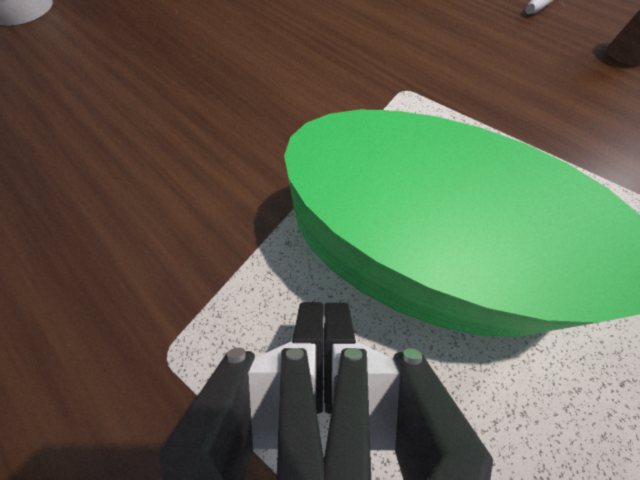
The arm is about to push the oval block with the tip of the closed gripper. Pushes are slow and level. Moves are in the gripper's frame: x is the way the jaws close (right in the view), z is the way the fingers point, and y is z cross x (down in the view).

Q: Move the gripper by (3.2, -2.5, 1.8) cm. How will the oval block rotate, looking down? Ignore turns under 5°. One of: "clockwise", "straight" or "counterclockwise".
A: straight

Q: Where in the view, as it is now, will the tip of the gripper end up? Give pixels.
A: (396, 259)
